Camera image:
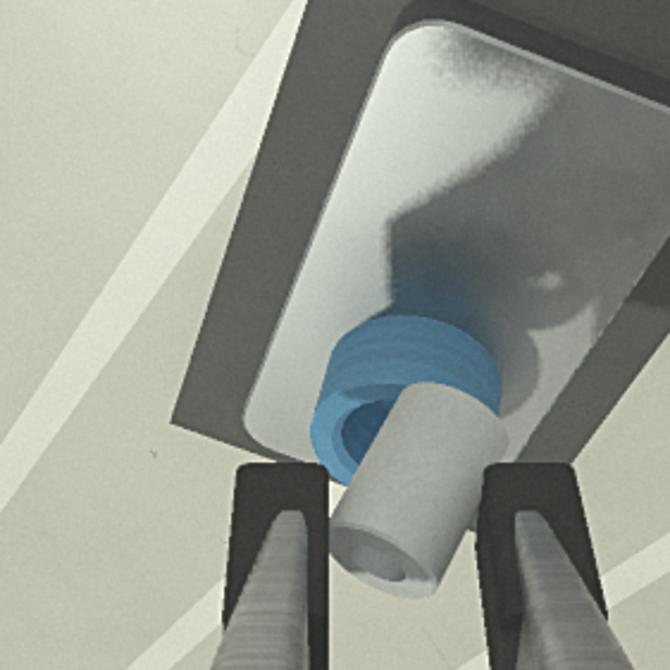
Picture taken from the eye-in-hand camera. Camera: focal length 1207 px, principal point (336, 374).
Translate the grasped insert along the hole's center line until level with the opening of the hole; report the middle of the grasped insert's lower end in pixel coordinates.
(459, 388)
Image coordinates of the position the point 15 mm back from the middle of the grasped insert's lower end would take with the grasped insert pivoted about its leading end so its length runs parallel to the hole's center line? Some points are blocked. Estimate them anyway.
(436, 517)
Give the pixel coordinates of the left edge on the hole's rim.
(339, 436)
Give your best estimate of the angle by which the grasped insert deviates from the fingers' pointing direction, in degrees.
32
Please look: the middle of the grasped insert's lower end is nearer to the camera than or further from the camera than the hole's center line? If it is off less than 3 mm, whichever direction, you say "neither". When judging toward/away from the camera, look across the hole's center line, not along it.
nearer
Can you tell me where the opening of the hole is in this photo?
(400, 448)
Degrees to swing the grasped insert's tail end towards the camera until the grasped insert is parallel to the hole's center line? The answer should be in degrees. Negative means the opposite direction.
12
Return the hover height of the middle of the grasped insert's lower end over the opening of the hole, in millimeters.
6.0
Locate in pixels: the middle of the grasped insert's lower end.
(453, 422)
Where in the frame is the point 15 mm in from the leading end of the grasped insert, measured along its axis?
(400, 520)
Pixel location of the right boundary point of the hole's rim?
(460, 460)
